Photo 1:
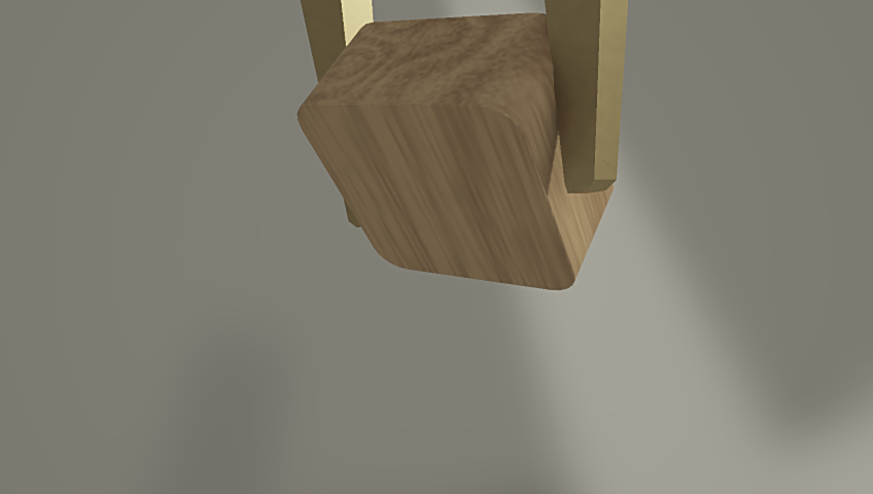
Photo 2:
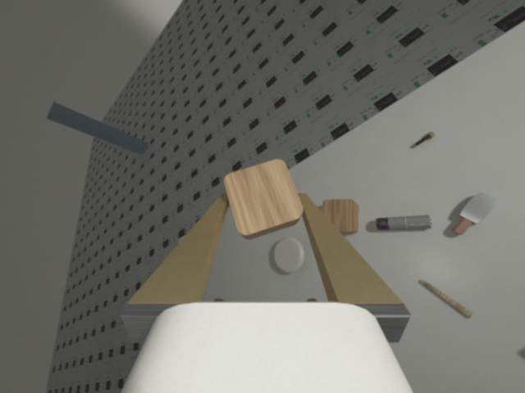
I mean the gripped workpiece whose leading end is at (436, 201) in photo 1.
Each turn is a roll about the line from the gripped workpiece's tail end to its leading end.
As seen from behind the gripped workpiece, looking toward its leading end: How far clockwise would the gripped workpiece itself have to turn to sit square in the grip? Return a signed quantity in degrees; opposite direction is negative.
+18
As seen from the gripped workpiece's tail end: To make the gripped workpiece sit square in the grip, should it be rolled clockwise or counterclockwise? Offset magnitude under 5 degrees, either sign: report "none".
clockwise
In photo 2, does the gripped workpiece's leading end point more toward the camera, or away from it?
away
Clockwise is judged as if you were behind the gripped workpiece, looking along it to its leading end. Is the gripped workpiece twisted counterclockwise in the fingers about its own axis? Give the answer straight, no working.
yes
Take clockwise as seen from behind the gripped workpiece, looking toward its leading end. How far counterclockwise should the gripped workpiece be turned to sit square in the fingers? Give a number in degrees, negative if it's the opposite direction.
-18
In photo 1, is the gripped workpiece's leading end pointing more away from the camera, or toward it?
toward
